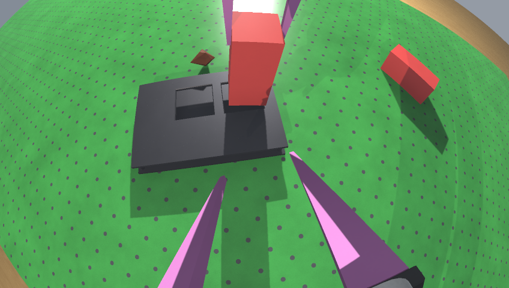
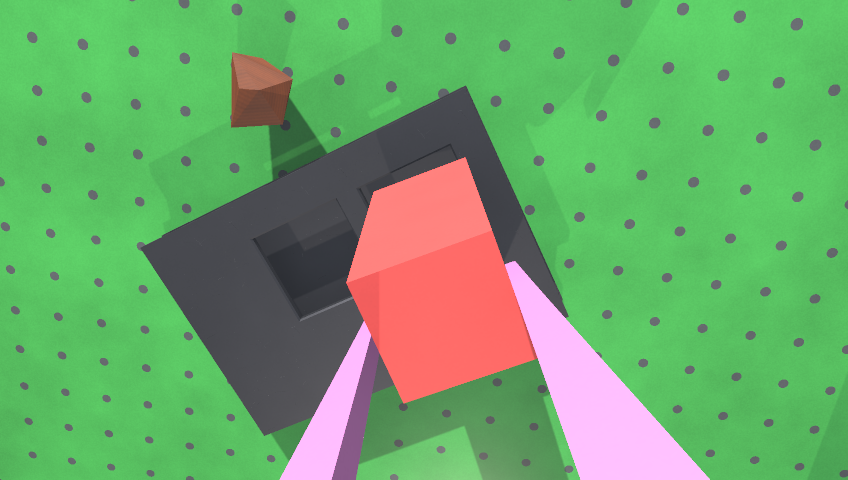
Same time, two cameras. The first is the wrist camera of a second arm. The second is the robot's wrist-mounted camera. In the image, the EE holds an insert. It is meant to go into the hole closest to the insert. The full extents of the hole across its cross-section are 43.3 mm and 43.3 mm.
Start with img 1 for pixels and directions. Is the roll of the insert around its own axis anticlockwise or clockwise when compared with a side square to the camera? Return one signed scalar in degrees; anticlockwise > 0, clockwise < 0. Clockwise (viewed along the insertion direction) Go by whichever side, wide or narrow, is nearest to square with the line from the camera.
10

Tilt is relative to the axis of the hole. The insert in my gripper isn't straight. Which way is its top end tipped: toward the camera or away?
Toward the camera.

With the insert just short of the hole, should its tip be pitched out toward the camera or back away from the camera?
Out toward the camera

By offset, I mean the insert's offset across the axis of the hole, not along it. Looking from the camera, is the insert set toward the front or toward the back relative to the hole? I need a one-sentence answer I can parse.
It is set toward the front.

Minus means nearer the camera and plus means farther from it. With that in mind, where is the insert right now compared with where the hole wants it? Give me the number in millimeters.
-1.1 mm

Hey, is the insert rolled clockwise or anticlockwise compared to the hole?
clockwise

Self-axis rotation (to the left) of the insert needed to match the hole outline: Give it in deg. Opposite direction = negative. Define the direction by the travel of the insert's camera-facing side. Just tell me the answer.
-5

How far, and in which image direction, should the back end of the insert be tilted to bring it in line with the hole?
5° to the left

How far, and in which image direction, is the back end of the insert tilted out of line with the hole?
5° to the right
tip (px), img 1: [246, 90]
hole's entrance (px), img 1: [241, 94]
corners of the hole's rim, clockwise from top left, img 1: [221, 82], [257, 78], [264, 108], [224, 112]
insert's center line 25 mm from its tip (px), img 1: [248, 75]
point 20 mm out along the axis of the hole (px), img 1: [241, 83]
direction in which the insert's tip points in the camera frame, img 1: [-0.12, 0.38, 0.92]
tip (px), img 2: [436, 218]
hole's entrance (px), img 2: [425, 212]
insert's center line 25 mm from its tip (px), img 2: [438, 239]
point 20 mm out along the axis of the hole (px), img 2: [421, 226]
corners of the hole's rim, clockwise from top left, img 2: [358, 189], [449, 145], [492, 236], [403, 274]
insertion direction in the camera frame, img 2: [0.07, -0.31, 0.95]
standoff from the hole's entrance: 0.0097 m
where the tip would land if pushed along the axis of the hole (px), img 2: [438, 212]
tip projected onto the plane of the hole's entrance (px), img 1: [246, 95]

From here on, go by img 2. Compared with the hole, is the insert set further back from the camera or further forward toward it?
Further forward
